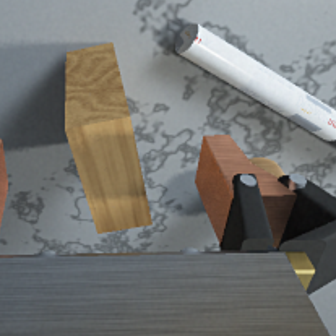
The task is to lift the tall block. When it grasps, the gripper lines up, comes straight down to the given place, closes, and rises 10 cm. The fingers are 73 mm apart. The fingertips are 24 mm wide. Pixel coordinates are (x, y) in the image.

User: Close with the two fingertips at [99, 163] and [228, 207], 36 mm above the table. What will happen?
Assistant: A finger hits the tall block on the way in.
